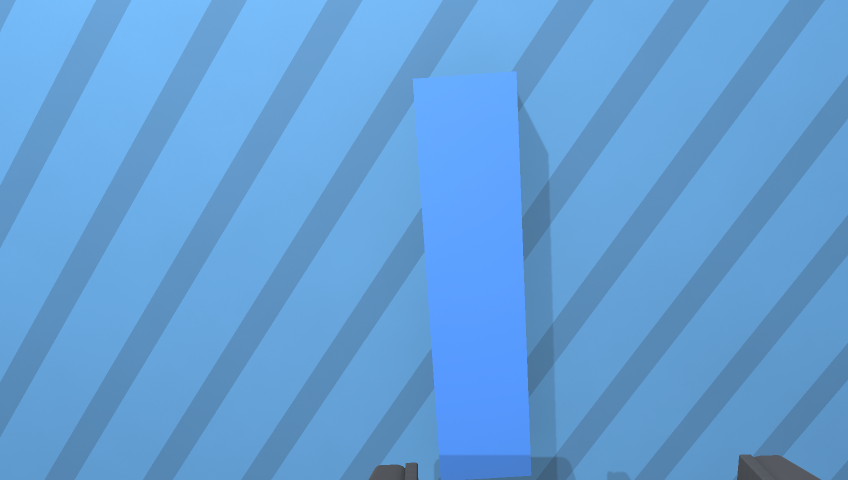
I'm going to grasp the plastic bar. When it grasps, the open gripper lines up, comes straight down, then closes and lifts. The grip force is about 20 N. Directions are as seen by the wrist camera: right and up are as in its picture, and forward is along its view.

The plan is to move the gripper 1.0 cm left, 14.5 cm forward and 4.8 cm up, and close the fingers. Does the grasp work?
Yes
